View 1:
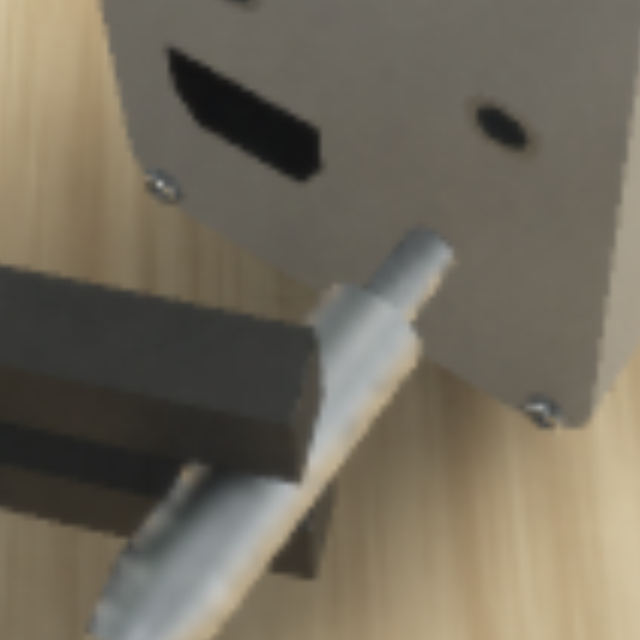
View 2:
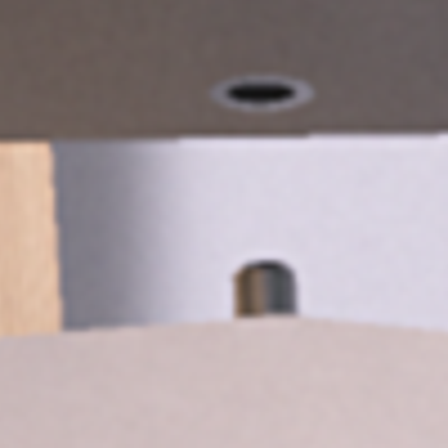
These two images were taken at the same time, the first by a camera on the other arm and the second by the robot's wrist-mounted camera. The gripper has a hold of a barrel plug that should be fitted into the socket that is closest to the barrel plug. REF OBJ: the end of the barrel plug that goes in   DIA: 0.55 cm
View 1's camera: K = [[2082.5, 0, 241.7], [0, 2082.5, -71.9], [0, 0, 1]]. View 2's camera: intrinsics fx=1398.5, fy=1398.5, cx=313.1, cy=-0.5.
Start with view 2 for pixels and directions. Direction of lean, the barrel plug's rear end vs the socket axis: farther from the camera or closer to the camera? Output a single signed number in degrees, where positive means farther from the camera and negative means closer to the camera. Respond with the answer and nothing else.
0

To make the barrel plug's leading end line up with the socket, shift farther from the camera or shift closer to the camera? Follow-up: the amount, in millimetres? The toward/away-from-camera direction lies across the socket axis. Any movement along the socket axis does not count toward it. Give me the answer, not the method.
Closer, 1.5 mm

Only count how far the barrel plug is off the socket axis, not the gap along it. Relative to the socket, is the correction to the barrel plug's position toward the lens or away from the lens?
Toward the lens

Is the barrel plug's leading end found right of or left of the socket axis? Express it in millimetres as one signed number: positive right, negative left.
0.1
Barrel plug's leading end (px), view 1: (435,242)
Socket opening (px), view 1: (502,127)
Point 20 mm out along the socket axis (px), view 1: (393,273)
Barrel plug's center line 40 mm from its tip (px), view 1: (190,562)
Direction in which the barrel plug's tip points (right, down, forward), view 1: [0.58, -0.63, 0.52]
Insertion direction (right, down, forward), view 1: [0.58, -0.66, 0.47]
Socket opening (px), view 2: (261,92)
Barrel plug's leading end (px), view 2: (263,265)
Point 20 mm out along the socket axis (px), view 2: (262,322)
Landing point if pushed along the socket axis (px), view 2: (262,98)
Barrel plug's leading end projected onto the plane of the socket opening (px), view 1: (514,134)
